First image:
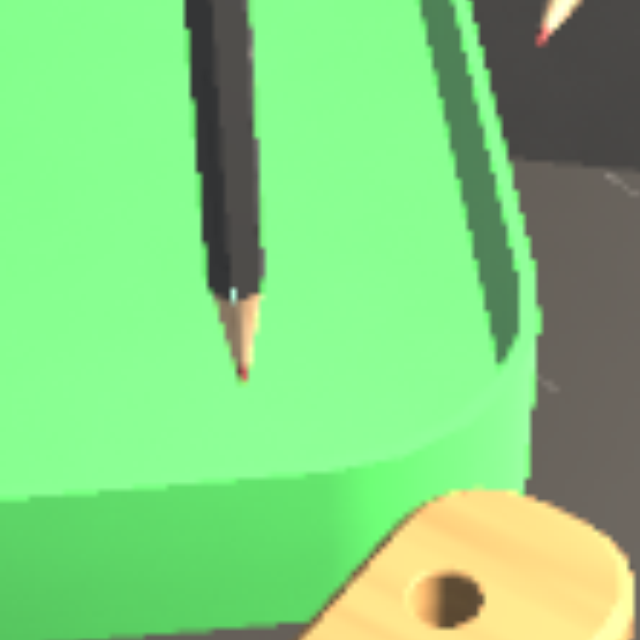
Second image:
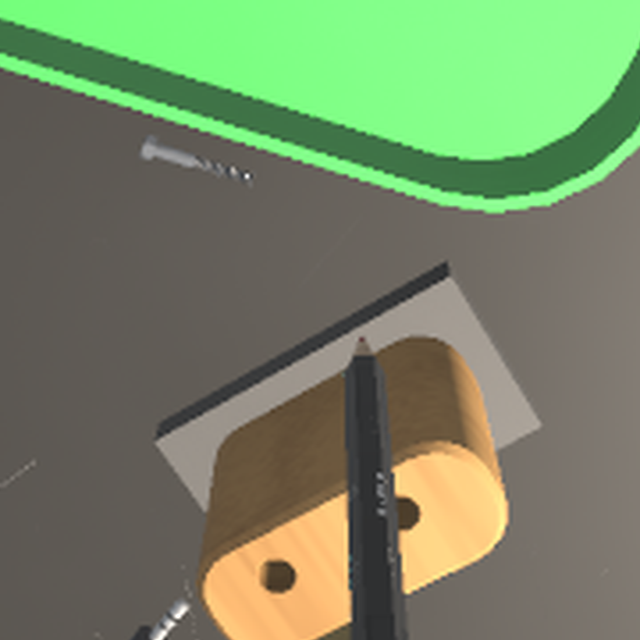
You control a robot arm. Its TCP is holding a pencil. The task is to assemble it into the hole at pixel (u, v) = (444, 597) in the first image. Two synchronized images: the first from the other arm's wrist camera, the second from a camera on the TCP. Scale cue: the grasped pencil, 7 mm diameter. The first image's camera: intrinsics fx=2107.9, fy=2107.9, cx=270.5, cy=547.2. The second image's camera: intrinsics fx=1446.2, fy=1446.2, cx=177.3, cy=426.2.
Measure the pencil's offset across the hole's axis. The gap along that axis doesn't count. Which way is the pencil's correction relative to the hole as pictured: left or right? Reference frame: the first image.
Right
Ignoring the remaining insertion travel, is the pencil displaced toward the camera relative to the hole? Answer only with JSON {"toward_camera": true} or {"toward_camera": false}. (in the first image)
{"toward_camera": false}
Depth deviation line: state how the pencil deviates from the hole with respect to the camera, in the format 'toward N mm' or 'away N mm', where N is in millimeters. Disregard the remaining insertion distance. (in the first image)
away 31.4 mm
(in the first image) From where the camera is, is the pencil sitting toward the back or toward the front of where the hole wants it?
back
